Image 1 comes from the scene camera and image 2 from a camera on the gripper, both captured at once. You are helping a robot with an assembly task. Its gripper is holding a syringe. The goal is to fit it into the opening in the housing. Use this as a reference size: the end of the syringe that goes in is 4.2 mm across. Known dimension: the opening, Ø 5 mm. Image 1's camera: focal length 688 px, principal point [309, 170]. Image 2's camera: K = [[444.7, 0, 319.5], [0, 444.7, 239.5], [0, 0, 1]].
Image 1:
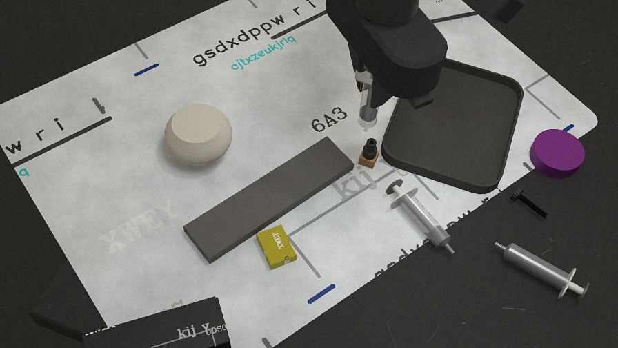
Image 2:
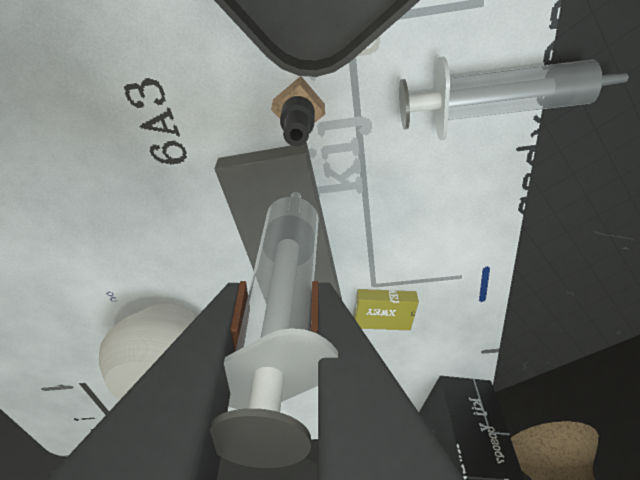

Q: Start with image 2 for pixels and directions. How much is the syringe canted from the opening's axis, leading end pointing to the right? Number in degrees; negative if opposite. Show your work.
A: Leading end at [296, 196]
50 mm back along its center line: [280, 302]
If it were straight, that would be at [287, 304]
The difference has a component of 7.9 px to the left
At about 3.92 px/mm, that's 7.9 / 3.92 = 2.0 mm
Its tail end leans asin(2.0 / 50) = 2° that way, so its leading end points to the right
So: 2
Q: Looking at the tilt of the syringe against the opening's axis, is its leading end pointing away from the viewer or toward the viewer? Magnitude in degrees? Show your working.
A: If it were straight, the syringe would be seen about 34° from end-on
It's seen about 33° from end-on
Its tail end leans 34 - 33 = 1° toward the viewer, so its leading end points away from the viewer
So: 1° away
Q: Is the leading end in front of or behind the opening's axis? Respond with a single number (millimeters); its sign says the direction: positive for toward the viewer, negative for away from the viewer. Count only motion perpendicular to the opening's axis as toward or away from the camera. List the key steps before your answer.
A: Image 2: leading end at [296, 196], opening at [296, 134]
Image 1: leading end at [365, 130], opening at [371, 142]
Let g be the gap along the axis, d the offset away from image 2's camera, and s the offset to the right in image 2
s ≈ 1.8 mm
In image 2 it looks 20.4 mm out along the axis: 0.44 g + 0.9 d - 0.01 s = 20.4
In image 1 it looks 9.5 mm out along the axis: 0.6 g - 0.44 d - 0.67 s = 9.5
Solving: g = 25.4 mm, d = 10.3 mm
So: -10.3
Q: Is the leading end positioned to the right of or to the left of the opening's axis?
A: Right
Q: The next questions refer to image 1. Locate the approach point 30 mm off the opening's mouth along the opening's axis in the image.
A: [375, 123]
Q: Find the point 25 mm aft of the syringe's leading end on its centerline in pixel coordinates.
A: [368, 113]
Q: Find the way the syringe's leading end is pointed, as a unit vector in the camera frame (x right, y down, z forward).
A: [-0.03, 0.58, 0.81]
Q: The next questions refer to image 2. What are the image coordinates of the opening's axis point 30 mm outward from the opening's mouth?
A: [292, 176]
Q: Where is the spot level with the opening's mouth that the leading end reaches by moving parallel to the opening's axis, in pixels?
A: [298, 159]
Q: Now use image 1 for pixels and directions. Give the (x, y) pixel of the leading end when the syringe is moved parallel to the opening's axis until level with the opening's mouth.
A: [362, 146]
